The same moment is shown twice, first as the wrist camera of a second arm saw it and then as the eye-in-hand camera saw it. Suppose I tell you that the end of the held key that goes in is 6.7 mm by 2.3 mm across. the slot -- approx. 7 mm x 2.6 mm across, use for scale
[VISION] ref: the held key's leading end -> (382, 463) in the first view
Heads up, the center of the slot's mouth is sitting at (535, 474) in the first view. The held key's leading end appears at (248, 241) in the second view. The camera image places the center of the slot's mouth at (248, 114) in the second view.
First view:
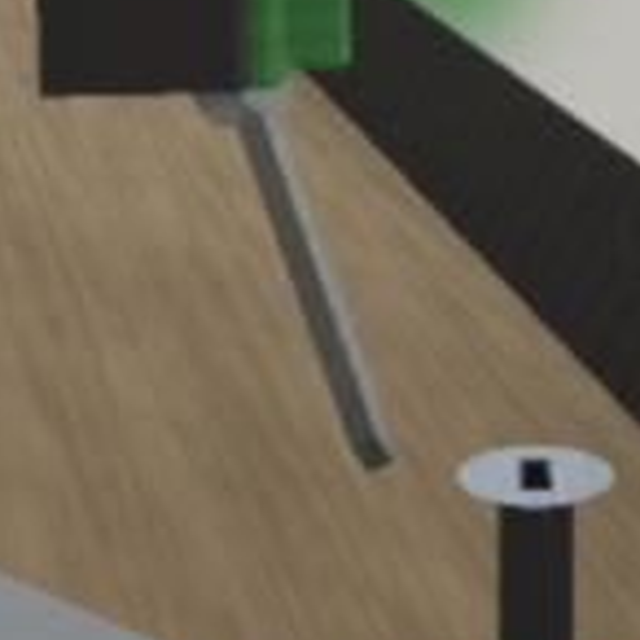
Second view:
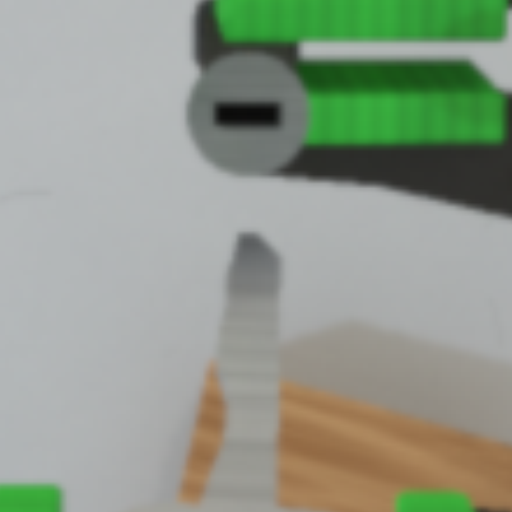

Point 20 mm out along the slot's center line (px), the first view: (535, 226)
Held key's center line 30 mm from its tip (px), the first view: (258, 117)
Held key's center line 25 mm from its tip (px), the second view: (237, 464)
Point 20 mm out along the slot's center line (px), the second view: (249, 186)
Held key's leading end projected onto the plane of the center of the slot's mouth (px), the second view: (248, 237)
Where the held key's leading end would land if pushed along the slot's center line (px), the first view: (381, 476)
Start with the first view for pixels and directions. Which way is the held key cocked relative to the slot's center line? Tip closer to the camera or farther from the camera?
Closer
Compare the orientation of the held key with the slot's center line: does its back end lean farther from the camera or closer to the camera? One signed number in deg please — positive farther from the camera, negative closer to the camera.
3
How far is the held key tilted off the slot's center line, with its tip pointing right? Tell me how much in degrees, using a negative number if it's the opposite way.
21
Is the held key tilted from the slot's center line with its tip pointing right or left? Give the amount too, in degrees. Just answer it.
Right, 21 degrees
